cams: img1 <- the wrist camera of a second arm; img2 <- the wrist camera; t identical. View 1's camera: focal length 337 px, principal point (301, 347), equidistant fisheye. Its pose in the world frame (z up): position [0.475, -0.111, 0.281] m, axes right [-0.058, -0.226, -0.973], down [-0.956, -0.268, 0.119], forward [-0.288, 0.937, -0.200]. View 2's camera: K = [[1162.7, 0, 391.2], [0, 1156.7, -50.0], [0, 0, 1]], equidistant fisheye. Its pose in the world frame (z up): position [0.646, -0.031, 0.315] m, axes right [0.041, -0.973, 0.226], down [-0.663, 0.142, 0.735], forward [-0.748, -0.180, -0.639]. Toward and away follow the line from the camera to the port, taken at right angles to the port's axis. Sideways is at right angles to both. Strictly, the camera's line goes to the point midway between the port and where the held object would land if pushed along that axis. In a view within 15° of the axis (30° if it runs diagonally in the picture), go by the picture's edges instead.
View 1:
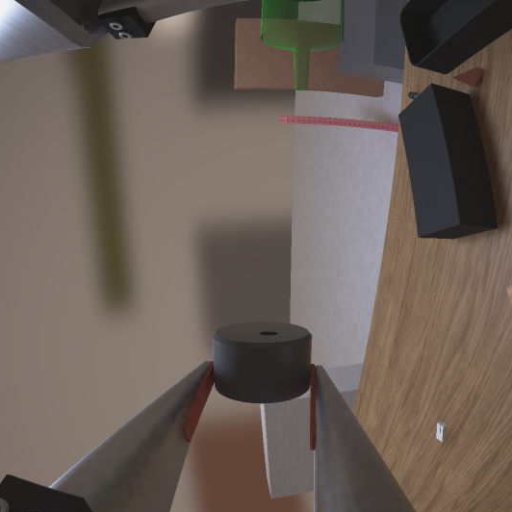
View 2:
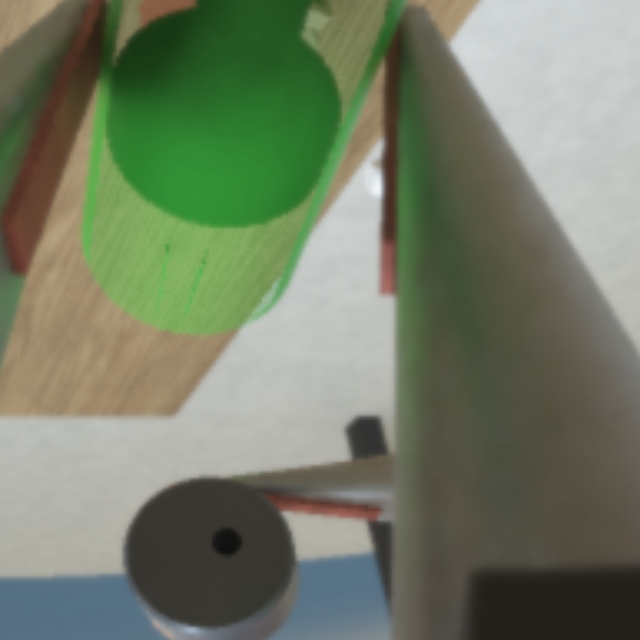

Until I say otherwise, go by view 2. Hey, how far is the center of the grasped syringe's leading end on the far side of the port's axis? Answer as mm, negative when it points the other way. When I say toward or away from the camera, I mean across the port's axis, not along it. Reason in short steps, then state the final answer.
View 2: tip at (172, 308), port at (226, 541)
View 1: tip at (301, 89), port at (268, 333)
Let g be the gap along the axis, d the offset away from view 2's camera, and s the offset to the right in view 2
s ≈ 2.5 mm
In view 2 it looks 27.9 mm out along the axis: 0.31 g + 0.95 d - 0.02 s = 27.9
In view 1 it looks 67.7 mm out along the axis: 0.97 g + 0.06 d - 0.22 s = 67.7
Solving: g = 70.0 mm, d = 6.6 mm
Answer: 6.6
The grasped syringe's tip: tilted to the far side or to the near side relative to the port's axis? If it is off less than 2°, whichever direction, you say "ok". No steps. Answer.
Far side
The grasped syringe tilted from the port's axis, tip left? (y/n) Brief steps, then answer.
Tip at (172, 308)
50 mm back along its center line: (244, 31)
If it were straight, that would be at (98, 13)
The difference has a component of 135.9 px right
At about 12.02 px/mm, that's 135.9 / 12.02 = 11.3 mm
Its back end leans asin(11.3 / 50) = 13° that way, so its tip points left
Answer: Yes
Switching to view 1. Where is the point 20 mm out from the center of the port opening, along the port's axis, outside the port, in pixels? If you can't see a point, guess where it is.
(269, 260)
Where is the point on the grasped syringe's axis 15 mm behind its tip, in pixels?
(302, 43)
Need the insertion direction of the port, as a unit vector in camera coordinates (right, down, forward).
[-0.03, 0.96, 0.27]
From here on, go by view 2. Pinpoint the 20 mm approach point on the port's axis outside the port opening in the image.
(213, 503)
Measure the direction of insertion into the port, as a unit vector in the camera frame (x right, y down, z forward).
[-0.02, 0.73, 0.69]
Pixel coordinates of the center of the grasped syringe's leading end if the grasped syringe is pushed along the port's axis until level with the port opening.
(229, 504)
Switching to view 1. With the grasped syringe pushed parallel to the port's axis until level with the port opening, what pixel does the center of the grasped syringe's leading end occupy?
(293, 334)
